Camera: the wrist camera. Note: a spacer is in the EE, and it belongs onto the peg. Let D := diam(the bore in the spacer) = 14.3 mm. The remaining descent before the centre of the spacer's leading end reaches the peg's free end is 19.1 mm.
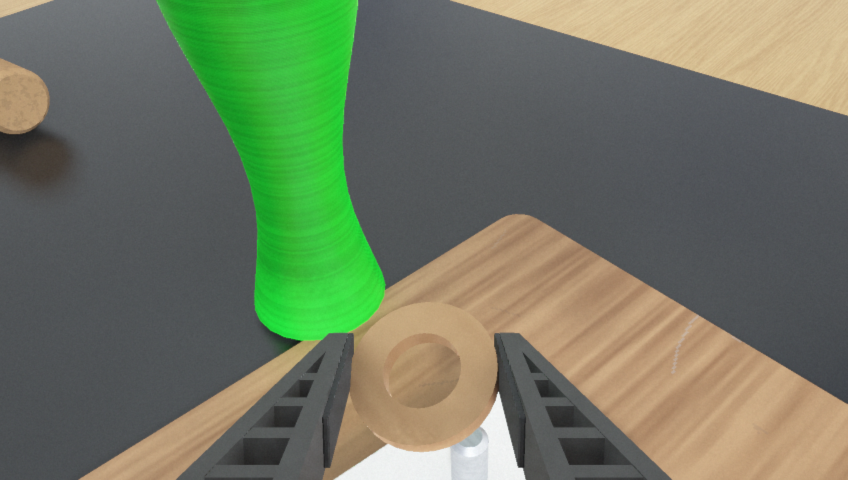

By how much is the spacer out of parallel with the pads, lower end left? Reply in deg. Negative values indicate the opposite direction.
-13

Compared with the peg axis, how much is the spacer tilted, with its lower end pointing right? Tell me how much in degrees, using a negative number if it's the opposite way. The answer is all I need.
10

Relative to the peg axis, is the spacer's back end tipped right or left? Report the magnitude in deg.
10 degrees left

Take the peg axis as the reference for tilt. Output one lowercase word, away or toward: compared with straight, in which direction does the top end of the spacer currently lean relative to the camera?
toward

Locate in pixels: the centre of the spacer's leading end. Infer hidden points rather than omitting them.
x=426, y=378

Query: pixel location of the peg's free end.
x=469, y=436

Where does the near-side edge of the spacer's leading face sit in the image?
x=431, y=452

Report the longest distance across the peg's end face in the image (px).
27

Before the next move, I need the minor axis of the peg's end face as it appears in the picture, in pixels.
23

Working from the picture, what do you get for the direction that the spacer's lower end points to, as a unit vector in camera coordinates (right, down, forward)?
[0.22, 0.55, 0.81]

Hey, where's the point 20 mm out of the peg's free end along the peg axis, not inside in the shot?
x=469, y=372

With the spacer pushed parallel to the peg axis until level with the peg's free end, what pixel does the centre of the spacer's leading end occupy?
x=430, y=438

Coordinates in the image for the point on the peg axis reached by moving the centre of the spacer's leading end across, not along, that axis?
x=469, y=375
